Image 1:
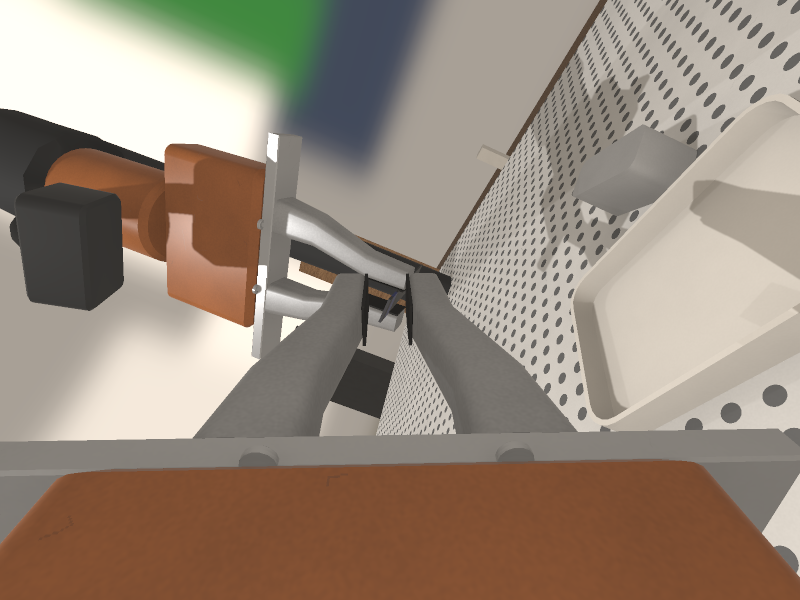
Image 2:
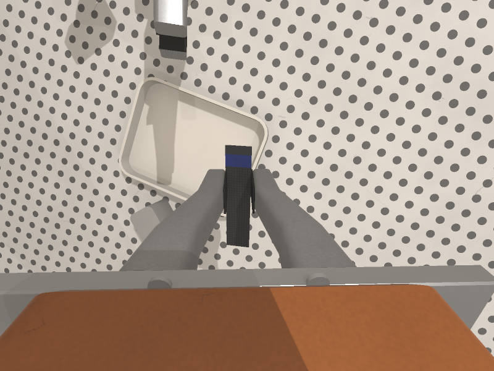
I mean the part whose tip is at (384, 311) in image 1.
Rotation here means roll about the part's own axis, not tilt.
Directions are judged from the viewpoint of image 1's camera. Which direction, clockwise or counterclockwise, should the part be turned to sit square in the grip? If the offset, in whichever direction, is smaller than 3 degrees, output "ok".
counterclockwise
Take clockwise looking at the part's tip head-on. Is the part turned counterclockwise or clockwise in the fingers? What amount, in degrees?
clockwise, 11 degrees
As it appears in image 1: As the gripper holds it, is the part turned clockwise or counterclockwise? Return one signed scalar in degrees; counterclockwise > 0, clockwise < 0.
-11
